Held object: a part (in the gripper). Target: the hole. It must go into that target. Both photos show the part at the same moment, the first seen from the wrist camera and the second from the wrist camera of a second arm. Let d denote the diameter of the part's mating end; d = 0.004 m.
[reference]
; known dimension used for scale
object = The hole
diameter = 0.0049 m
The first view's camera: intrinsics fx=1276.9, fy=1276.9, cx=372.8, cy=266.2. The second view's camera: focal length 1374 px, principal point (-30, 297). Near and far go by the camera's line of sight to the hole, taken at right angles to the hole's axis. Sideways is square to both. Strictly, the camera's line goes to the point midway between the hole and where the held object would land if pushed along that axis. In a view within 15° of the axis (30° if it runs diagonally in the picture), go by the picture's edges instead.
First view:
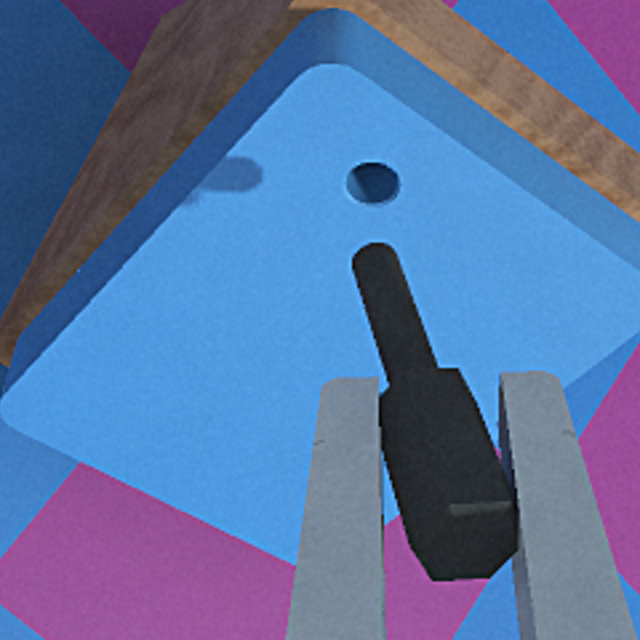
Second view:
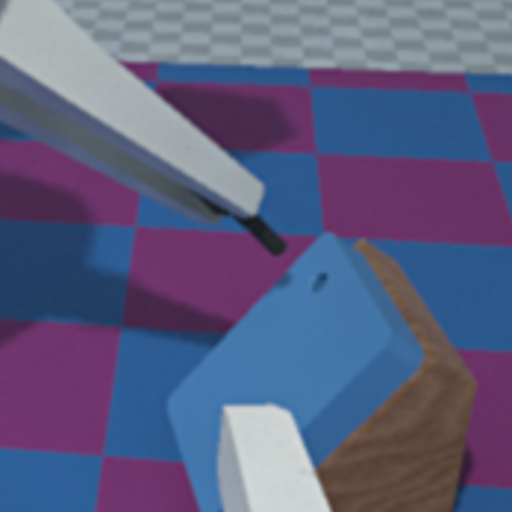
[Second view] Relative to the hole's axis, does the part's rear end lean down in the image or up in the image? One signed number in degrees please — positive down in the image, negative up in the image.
-8
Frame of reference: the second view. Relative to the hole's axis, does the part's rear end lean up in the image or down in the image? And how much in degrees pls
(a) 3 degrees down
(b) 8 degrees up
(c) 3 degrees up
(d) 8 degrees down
b
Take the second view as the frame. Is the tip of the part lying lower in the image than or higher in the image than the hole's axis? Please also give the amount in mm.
higher, 1.4 mm
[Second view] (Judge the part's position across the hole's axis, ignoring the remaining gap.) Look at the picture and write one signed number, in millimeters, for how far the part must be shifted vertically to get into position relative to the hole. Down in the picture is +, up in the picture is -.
+1.4 mm
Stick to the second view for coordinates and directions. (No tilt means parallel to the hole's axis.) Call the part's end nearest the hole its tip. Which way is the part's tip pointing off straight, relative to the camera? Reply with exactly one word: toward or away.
away
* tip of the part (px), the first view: (374, 260)
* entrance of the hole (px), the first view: (371, 185)
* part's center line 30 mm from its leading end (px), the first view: (461, 517)
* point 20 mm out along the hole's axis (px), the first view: (374, 330)
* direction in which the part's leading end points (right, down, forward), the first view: [-0.20, -0.58, 0.79]
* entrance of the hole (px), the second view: (318, 282)
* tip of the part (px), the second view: (279, 249)
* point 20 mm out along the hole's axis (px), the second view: (253, 239)
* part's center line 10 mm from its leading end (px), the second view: (253, 224)
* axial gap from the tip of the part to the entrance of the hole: 12.8 mm
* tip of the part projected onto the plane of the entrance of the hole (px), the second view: (320, 276)
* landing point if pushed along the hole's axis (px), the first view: (372, 172)
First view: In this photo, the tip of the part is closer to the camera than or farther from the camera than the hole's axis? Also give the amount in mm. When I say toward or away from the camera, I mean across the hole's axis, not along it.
closer, 1.5 mm
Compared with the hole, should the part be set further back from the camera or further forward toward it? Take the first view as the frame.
Further back
